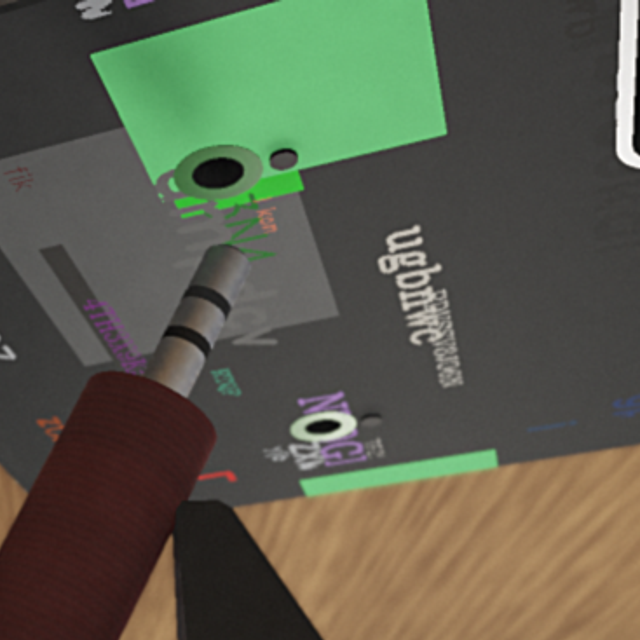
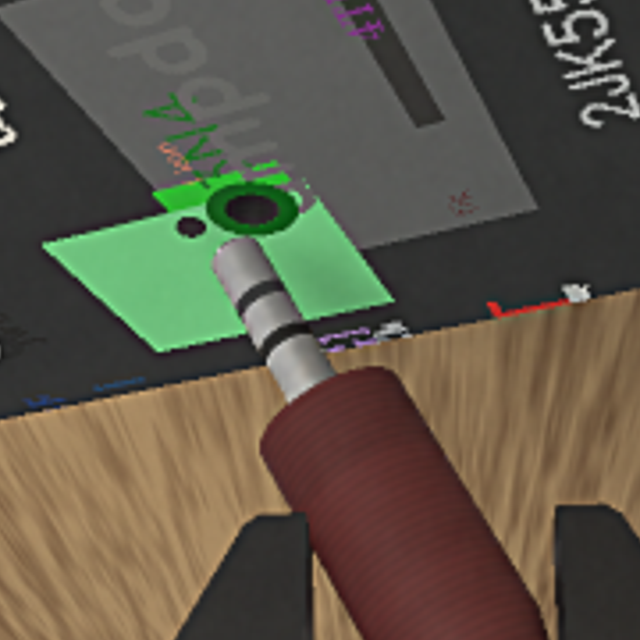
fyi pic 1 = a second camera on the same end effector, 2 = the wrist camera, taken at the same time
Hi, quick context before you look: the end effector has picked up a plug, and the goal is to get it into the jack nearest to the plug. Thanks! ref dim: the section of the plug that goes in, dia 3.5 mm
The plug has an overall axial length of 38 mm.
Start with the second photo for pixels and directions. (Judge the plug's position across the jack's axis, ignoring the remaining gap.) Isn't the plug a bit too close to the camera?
Yes
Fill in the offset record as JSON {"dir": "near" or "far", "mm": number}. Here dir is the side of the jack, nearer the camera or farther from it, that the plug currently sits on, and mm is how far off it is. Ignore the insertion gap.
{"dir": "near", "mm": 2.8}
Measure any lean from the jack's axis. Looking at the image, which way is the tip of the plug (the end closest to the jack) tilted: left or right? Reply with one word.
left
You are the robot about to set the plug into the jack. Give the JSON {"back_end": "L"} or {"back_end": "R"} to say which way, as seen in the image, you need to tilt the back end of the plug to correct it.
{"back_end": "L"}
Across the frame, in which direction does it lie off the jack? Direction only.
left
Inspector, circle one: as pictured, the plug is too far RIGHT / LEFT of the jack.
Left
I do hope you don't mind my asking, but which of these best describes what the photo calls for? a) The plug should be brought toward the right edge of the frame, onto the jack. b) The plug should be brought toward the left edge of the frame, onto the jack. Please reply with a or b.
a
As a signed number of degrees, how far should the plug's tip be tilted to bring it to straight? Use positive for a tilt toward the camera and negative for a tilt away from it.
+4.8°
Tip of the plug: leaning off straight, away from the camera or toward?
Away
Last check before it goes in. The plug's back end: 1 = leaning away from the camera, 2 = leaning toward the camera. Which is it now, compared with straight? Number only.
2
